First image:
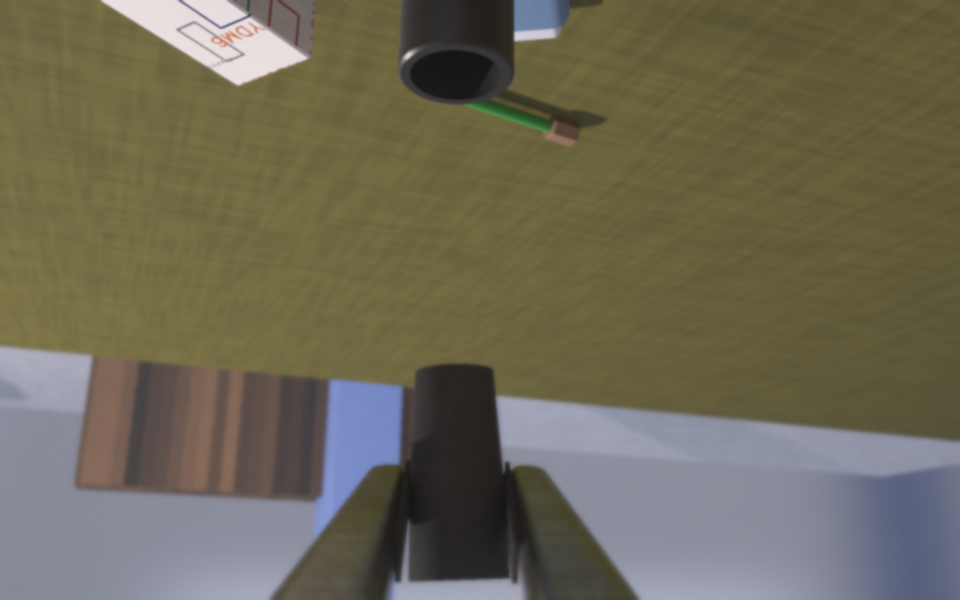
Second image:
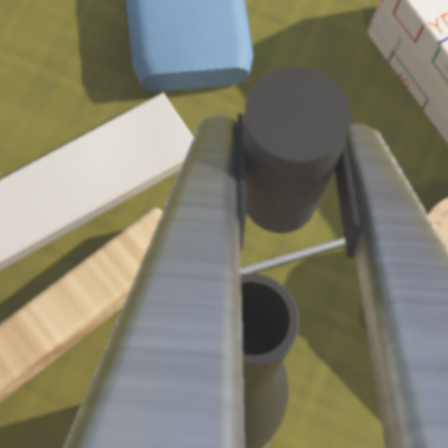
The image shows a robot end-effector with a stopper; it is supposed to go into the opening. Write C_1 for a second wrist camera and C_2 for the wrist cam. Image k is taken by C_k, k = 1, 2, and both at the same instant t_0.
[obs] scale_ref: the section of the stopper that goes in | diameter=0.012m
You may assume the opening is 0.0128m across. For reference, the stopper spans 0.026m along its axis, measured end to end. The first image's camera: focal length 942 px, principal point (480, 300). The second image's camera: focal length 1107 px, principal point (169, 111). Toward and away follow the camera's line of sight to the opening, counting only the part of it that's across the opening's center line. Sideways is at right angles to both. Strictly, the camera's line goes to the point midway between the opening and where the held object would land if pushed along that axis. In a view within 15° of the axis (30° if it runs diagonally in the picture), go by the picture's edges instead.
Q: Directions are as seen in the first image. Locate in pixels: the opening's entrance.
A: (456, 76)
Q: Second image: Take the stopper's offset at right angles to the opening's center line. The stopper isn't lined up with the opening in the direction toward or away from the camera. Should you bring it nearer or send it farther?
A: Nearer
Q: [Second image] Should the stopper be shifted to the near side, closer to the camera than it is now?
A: Yes
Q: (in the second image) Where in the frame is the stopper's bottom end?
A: (279, 199)
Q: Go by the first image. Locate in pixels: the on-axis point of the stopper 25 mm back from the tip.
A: (459, 570)
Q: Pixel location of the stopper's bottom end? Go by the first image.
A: (454, 371)
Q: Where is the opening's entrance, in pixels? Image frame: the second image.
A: (252, 318)
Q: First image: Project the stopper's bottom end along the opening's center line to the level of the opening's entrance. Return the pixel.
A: (460, 100)
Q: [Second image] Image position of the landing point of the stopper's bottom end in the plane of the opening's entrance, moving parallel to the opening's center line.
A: (250, 280)
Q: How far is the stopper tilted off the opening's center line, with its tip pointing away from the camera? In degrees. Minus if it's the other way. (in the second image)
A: -1.4
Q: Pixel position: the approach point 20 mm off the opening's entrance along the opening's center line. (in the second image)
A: (265, 285)
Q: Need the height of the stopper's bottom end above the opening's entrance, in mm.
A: 40.3 mm
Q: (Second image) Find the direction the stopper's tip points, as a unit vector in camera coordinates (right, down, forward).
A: [0.01, 0.46, 0.89]
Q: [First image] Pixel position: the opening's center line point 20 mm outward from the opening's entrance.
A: (453, 209)
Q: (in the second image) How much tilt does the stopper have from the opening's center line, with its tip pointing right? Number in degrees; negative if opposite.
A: 3.0
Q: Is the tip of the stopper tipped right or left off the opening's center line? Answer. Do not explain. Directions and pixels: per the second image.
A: right
